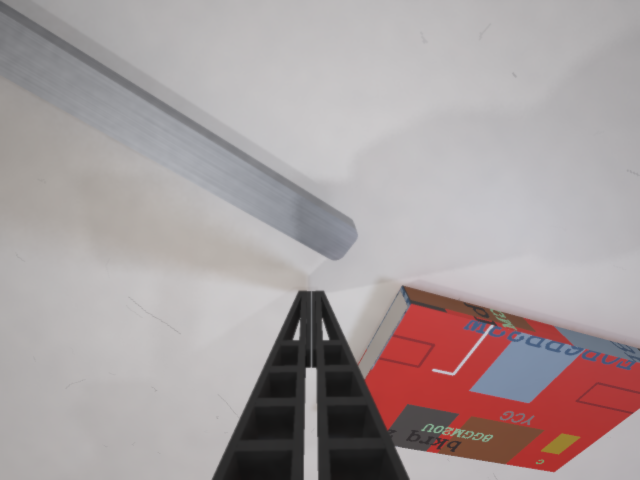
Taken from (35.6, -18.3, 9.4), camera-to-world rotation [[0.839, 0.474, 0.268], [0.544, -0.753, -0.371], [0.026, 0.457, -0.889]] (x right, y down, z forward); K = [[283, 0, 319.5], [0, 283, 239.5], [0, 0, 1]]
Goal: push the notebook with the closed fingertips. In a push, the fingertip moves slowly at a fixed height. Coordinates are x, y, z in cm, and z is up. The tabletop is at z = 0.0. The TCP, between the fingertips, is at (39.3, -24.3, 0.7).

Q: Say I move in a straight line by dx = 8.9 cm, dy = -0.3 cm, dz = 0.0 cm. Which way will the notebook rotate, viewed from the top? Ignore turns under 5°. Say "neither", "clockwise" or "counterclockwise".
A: neither
